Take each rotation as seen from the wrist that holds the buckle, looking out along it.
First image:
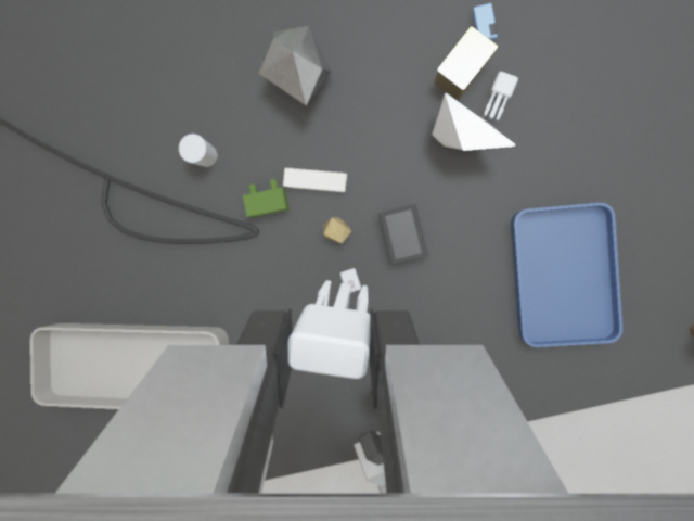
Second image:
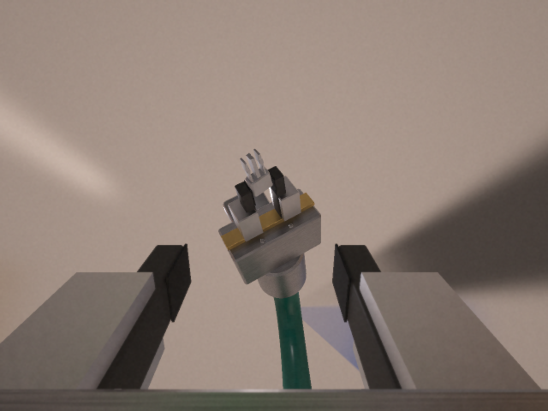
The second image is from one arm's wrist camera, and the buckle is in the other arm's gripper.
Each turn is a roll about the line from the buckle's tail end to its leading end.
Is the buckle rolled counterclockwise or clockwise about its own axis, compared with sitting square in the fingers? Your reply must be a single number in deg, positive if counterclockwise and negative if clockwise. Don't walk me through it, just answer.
-6
